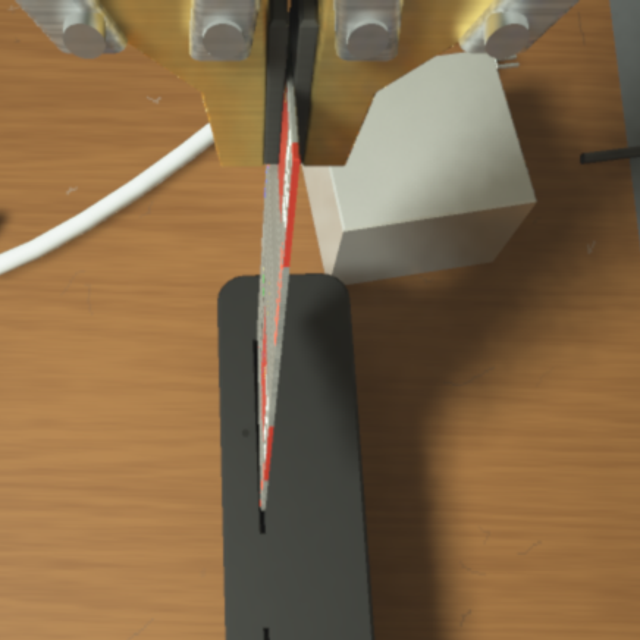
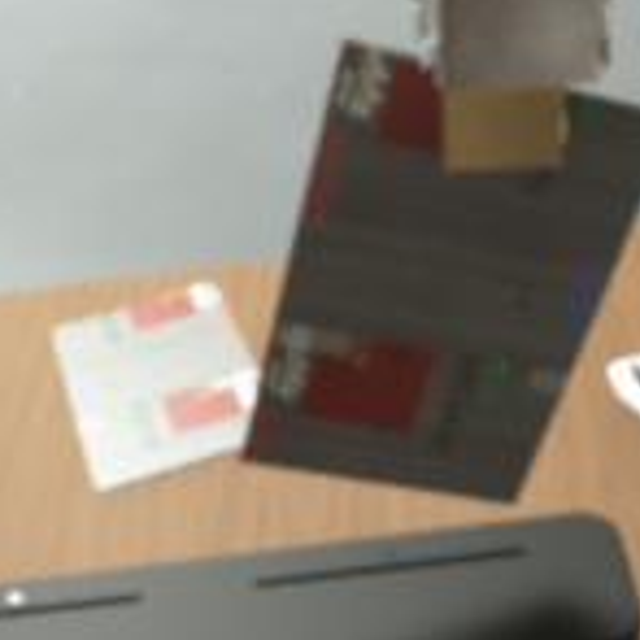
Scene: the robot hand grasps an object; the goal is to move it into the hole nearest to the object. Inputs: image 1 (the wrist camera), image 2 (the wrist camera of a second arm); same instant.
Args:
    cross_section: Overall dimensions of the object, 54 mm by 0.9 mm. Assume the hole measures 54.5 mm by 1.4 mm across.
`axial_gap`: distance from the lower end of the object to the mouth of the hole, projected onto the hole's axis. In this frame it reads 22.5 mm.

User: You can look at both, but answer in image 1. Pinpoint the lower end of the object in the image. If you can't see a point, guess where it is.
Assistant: (261, 409)
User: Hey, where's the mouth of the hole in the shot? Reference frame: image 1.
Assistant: (259, 432)
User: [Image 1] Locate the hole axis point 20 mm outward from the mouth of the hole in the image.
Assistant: (260, 413)
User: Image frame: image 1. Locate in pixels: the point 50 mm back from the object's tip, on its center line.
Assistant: (272, 246)
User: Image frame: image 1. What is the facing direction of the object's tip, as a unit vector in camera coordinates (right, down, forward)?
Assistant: [-0.02, 0.54, 0.84]
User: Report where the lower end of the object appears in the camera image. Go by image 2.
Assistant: (379, 483)
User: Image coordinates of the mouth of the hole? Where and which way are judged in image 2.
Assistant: (390, 567)
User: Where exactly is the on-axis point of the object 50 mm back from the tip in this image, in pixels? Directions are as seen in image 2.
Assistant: (452, 266)
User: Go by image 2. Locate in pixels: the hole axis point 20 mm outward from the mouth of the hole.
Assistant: (380, 493)
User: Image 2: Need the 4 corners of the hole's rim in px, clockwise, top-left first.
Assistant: (261, 580), (519, 549), (520, 553), (261, 585)
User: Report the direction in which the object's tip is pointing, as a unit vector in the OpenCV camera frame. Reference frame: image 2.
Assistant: [-0.24, 0.70, 0.67]
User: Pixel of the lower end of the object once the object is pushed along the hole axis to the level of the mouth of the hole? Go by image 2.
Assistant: (391, 567)
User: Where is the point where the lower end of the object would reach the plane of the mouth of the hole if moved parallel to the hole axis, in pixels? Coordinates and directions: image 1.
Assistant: (259, 432)
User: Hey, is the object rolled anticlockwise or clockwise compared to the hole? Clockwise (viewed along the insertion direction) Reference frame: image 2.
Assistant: clockwise
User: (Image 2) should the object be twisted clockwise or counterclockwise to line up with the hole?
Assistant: counterclockwise
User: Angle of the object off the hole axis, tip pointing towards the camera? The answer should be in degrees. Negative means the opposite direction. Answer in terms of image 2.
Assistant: -2
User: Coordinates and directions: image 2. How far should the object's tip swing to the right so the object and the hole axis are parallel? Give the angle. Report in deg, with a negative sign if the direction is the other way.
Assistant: +20
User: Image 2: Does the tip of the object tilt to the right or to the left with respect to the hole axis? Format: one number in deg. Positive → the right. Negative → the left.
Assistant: -20
